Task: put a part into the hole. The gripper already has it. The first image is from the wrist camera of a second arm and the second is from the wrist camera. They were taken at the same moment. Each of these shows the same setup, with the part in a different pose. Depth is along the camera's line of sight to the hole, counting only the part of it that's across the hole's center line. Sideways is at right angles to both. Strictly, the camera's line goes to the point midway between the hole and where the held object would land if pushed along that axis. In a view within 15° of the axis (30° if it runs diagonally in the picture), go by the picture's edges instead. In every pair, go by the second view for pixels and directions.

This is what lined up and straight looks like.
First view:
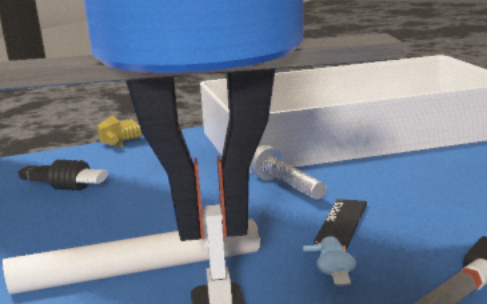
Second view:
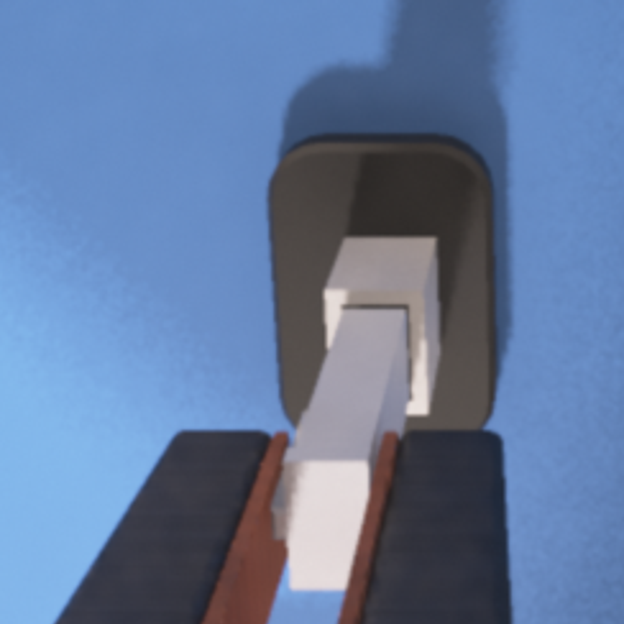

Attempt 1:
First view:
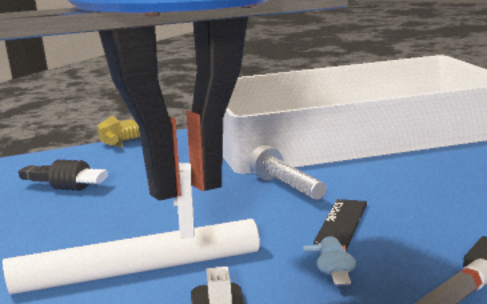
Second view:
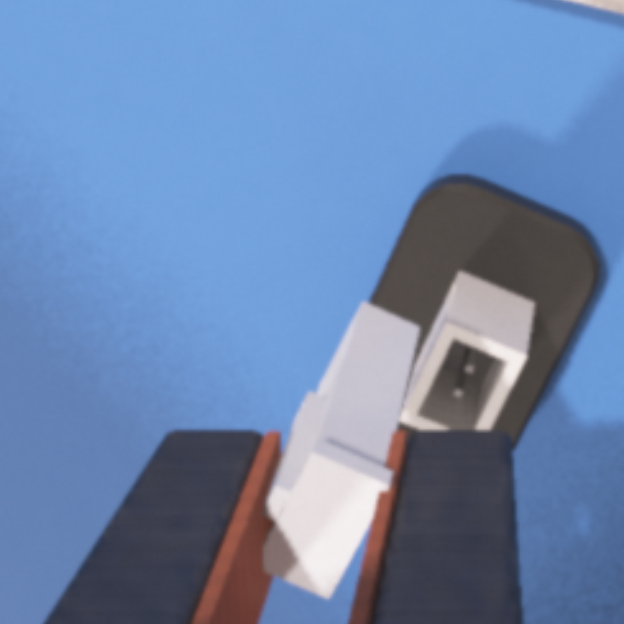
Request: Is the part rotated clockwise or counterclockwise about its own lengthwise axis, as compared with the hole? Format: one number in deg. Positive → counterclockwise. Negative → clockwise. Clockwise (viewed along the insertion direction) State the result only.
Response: -2.5
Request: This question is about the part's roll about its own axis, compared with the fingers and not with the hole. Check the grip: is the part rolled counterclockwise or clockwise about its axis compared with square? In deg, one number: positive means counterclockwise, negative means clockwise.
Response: -27.0
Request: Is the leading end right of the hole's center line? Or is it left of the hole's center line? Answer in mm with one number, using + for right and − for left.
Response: -9
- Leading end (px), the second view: [370, 354]
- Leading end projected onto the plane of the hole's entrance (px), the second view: [395, 281]
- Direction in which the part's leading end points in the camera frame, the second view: [0.00, -0.29, 0.96]
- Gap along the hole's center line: 15 mm

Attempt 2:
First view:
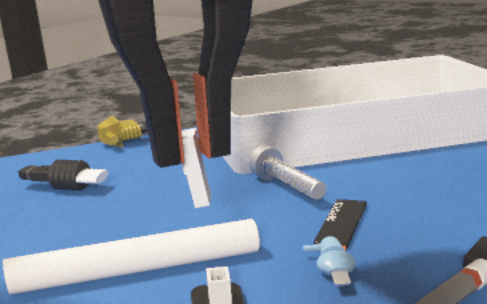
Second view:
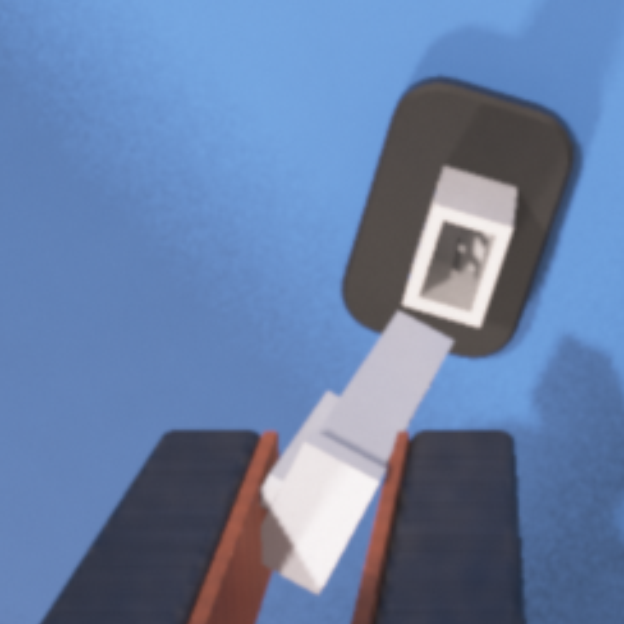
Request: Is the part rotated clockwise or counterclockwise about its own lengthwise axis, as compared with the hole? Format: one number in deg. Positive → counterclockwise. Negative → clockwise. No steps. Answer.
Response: -9.2
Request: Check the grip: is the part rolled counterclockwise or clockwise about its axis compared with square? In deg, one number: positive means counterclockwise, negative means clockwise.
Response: -27.3
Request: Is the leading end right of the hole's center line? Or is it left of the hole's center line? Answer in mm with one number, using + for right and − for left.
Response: -3
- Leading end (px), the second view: [405, 365]
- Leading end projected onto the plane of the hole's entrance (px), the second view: [436, 235]
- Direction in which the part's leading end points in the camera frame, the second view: [0.14, -0.23, 0.96]
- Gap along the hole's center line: 30 mm

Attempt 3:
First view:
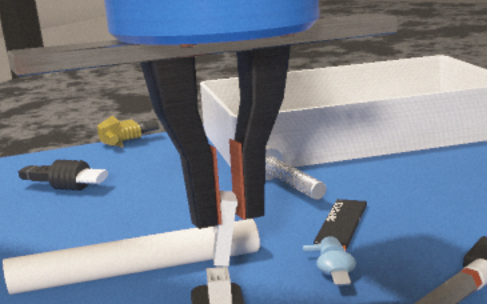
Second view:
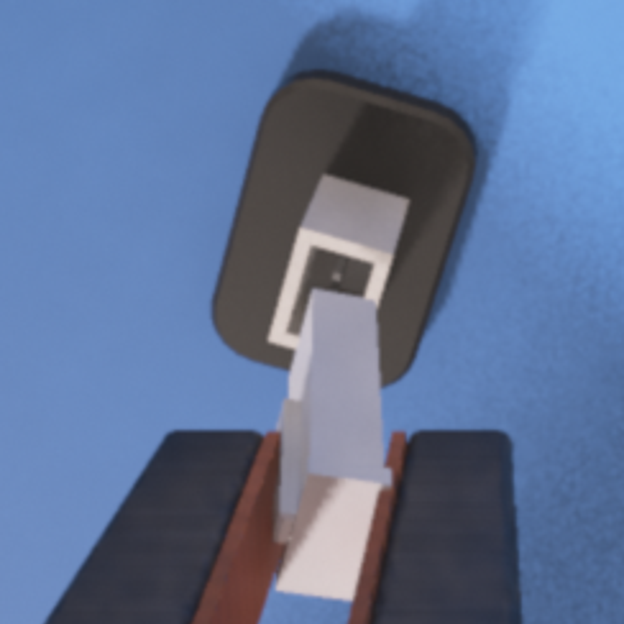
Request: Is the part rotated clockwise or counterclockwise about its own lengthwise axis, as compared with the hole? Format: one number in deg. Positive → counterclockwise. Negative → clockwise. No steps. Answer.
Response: 1.0
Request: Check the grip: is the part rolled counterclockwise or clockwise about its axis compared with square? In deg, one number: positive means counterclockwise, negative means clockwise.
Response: -16.9
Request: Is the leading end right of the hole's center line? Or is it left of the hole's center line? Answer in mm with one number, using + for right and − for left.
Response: 1
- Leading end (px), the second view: [332, 336]
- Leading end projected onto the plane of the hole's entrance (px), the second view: [343, 304]
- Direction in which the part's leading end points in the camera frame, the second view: [-0.15, -0.39, 0.91]
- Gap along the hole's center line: 6 mm

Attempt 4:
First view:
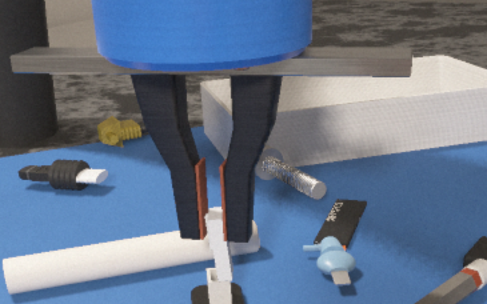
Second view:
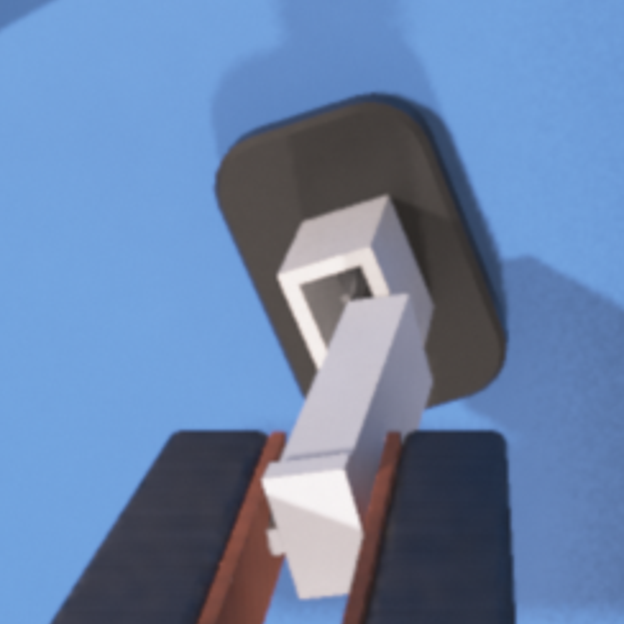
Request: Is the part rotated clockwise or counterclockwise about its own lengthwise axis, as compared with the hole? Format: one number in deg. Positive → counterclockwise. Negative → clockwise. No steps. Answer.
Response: -8.0
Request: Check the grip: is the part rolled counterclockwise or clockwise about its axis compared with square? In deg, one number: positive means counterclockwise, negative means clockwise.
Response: 11.1
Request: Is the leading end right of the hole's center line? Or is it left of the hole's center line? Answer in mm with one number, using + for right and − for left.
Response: 4
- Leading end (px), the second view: [391, 340]
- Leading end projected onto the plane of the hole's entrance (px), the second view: [392, 337]
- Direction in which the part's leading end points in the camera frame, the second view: [0.07, -0.36, 0.93]
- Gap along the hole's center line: 1 mm

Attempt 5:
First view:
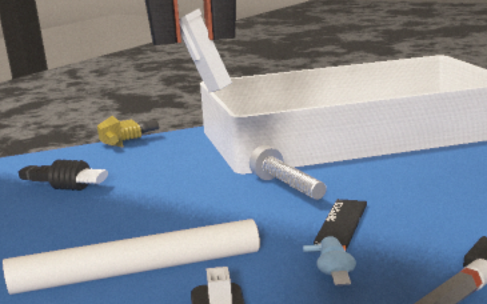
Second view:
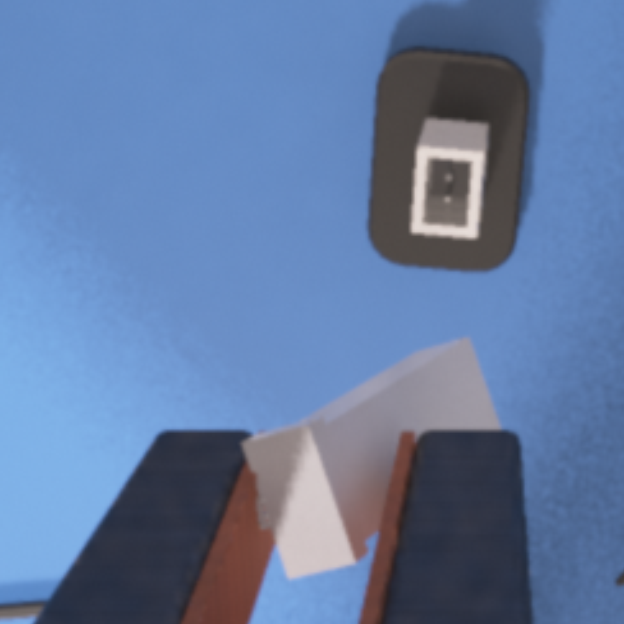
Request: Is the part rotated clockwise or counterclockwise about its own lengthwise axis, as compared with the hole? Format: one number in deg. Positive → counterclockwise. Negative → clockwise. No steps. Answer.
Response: 28.0
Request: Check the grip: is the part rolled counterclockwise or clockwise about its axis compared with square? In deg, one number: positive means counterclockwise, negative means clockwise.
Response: 20.6
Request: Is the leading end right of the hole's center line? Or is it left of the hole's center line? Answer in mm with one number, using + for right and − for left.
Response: 6
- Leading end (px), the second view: [460, 391]
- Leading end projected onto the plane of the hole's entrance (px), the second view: [502, 135]
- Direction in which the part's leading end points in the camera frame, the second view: [0.36, -0.11, 0.93]
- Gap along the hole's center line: 71 mm
